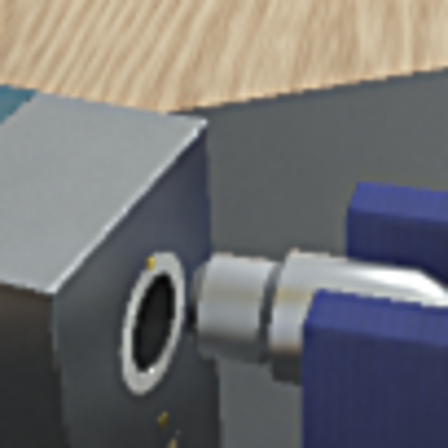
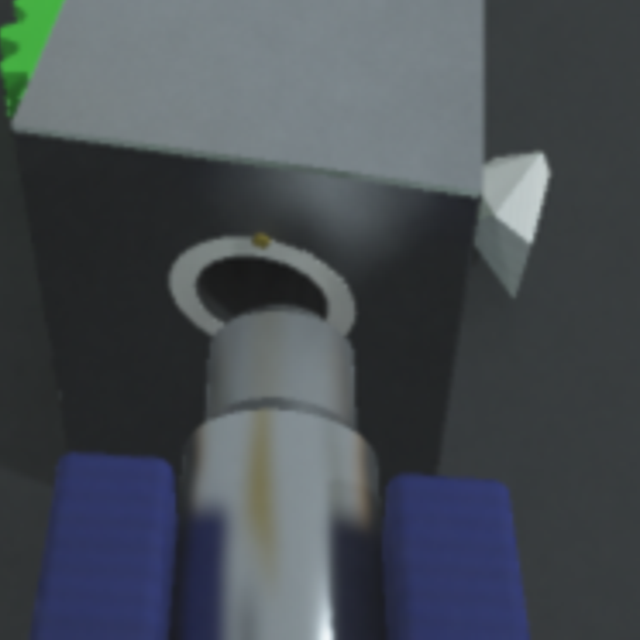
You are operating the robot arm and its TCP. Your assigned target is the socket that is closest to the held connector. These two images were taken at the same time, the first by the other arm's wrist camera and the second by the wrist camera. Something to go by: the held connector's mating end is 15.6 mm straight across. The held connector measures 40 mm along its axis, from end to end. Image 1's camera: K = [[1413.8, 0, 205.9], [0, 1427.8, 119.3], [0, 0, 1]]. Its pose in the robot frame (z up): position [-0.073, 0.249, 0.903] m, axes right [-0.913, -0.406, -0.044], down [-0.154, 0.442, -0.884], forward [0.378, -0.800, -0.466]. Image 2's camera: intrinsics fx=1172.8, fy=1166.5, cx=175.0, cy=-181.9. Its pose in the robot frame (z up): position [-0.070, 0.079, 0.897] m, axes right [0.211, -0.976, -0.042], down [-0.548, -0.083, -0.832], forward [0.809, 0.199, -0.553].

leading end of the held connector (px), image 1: (196, 302)
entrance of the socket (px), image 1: (154, 322)
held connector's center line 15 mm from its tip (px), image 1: (292, 317)
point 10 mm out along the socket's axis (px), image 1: (213, 336)
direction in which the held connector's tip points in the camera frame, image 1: [-0.96, -0.11, 0.27]
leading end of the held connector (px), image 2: (281, 333)
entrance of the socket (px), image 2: (261, 298)
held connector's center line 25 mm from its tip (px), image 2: (278, 581)
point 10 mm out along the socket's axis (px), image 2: (247, 378)
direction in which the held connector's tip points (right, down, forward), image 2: [0.09, -0.56, 0.82]
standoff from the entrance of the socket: 6.0 mm
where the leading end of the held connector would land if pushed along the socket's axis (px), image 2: (288, 286)
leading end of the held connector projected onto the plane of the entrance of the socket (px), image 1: (161, 294)

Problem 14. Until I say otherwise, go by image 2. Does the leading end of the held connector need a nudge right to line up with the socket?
no

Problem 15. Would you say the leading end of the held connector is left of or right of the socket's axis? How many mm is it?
right, 2.9 mm

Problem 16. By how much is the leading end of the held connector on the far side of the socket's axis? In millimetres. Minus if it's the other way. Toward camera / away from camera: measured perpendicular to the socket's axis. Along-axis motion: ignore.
-3.3

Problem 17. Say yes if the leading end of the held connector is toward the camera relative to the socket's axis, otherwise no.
yes

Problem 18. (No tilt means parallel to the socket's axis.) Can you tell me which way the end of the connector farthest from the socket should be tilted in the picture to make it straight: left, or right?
Left

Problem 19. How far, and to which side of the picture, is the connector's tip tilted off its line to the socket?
7° to the left
